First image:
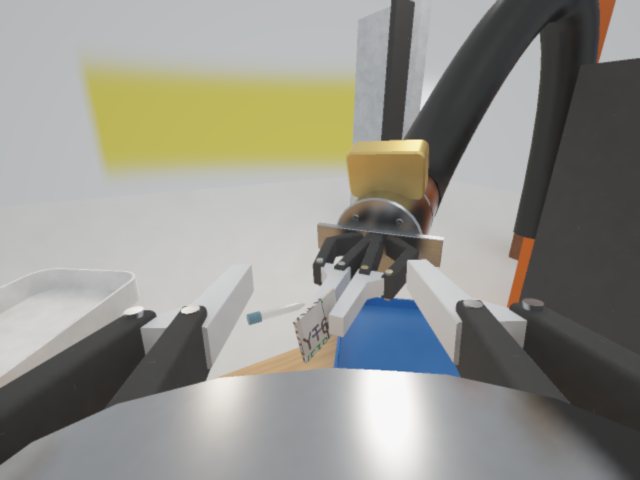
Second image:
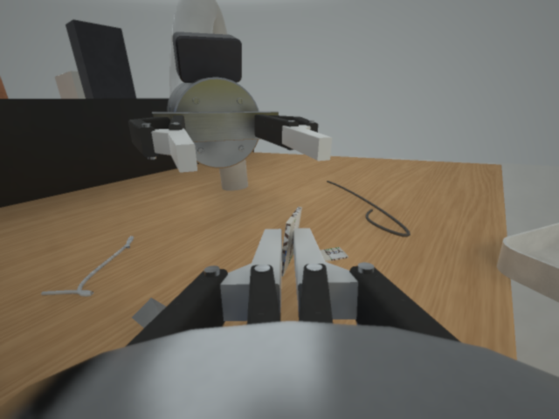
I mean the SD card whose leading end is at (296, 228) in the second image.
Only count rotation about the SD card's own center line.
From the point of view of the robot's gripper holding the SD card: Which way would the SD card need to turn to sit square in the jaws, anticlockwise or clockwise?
anticlockwise
